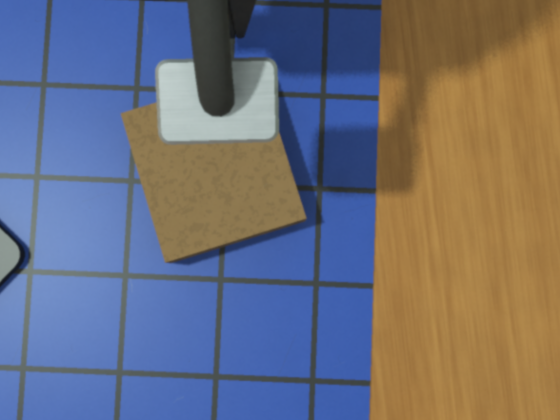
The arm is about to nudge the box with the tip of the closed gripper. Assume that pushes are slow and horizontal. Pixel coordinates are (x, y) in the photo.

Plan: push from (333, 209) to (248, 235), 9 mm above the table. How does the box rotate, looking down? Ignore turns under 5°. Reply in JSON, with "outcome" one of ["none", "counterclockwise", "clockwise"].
{"outcome": "clockwise"}
